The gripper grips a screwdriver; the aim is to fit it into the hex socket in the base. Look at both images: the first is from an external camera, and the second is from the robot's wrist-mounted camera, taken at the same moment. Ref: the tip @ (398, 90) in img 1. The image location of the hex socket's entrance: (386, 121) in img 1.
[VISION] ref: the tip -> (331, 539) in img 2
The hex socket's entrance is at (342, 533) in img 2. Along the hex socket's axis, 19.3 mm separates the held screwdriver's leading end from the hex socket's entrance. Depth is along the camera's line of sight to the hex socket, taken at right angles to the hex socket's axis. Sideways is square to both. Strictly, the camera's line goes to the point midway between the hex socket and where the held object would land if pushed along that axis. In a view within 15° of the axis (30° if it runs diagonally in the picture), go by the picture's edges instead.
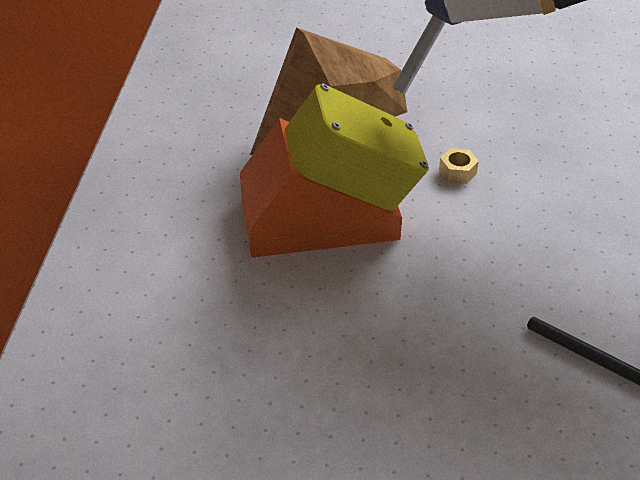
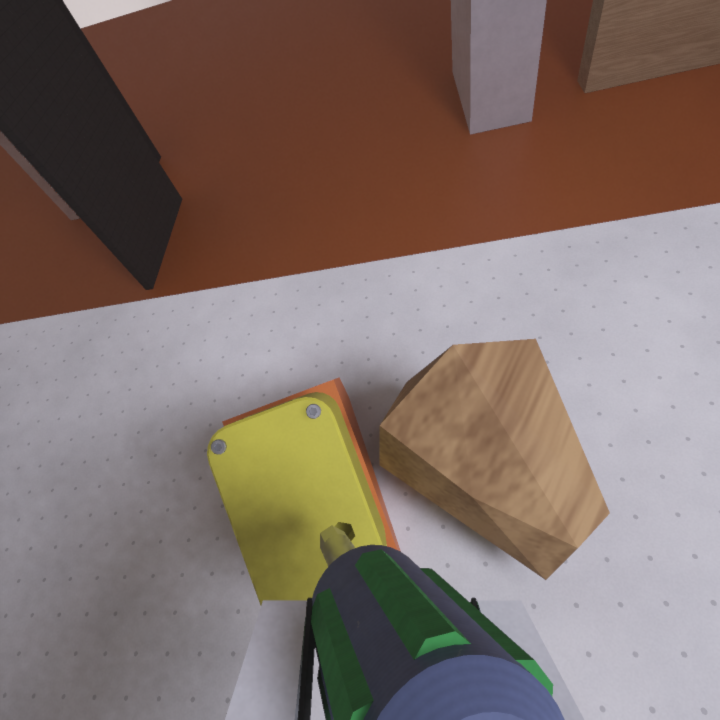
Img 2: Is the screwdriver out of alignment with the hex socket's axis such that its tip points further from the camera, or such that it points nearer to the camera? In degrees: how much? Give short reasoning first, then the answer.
Tip at (331, 539)
50 mm back along its center line: (379, 623)
If it were straight, that would be at (308, 665)
The difference has a component of 47.5 px nearer to the camera
At about 6.4 px/mm, that's 47.5 / 6.4 = 7.4 mm
Its back end leans asin(7.4 / 50) = 9° that way, so its tip points further from the camera
Answer: Further, 9°
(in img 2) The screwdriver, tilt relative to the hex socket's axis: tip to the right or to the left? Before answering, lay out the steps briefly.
Tip at (331, 539)
50 mm back along its center line: (379, 623)
If it were straight, that would be at (308, 665)
The difference has a component of 64.3 px to the right
At about 6.36 px/mm, that's 64.3 / 6.36 = 10.1 mm
Its back end leans asin(10.1 / 50) = 12° that way, so its tip points to the left
Answer: Left
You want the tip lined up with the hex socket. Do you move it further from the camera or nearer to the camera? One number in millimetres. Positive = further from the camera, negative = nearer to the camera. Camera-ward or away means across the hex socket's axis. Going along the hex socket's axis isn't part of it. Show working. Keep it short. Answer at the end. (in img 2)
Img 2: tip at (331, 539), hex socket at (342, 533)
Img 1: tip at (398, 90), hex socket at (386, 121)
Let g be the gap along the axis, d the offset away from img 2's camera, and s the offset to the right in img 2
s ≈ -3.0 mm
In img 2 it looks 1.7 mm out along the axis: 0.36 g + 0.93 d + 0.03 s = 1.7
In img 1 it looks 16.4 mm out along the axis: 0.92 g + 0.03 d + 0.39 s = 16.4
Solving: g = 19.3 mm, d = -5.5 mm
Answer: 5.5
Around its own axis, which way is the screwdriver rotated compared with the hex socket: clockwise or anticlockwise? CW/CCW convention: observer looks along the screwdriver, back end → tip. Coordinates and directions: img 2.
Clockwise
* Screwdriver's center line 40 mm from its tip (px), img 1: (437, 21)
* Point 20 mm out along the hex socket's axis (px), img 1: (409, 94)
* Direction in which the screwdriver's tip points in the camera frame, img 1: [-0.46, 0.82, 0.34]
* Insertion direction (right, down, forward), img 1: [-0.55, 0.66, 0.51]
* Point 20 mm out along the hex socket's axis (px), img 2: (339, 562)
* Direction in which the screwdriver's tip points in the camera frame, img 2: [-0.19, 0.13, 0.97]
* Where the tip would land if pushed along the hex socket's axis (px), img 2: (336, 515)
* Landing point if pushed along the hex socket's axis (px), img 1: (377, 117)
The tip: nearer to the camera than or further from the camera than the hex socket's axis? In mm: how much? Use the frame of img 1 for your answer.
Nearer, 3.3 mm
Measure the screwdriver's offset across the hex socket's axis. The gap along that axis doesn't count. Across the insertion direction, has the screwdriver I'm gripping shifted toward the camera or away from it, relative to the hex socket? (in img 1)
It has shifted toward the camera.
